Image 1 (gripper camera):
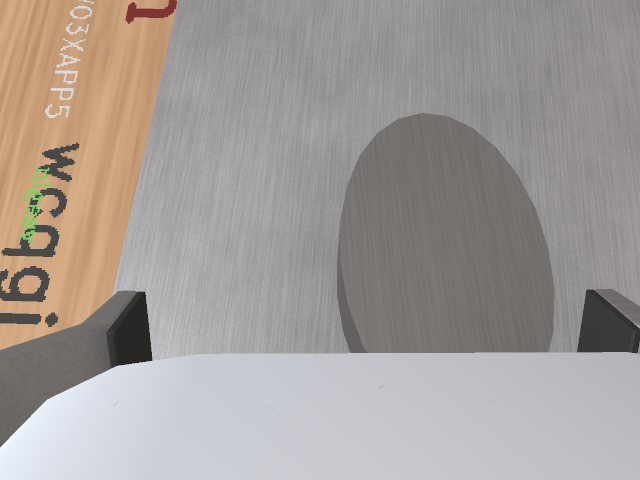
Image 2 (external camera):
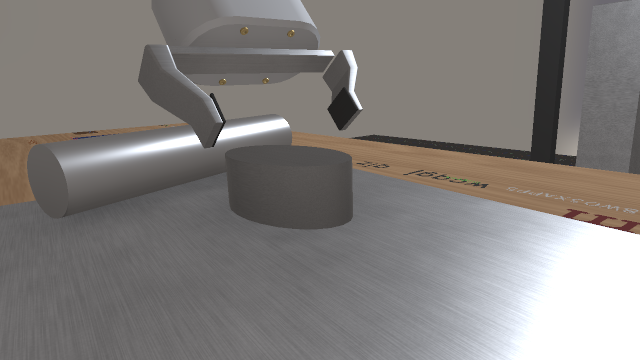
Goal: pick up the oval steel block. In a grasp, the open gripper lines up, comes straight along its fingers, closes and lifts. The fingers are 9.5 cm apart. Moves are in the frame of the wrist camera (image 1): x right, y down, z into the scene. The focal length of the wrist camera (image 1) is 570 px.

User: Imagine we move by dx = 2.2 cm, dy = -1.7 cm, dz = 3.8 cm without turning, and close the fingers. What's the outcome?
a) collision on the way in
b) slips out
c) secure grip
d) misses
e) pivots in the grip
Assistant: c

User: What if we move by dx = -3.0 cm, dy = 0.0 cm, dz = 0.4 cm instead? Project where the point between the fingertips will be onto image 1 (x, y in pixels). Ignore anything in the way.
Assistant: (233, 336)

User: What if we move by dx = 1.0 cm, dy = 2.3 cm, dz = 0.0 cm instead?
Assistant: (408, 443)

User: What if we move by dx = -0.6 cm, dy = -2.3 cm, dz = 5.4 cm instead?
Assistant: (333, 236)
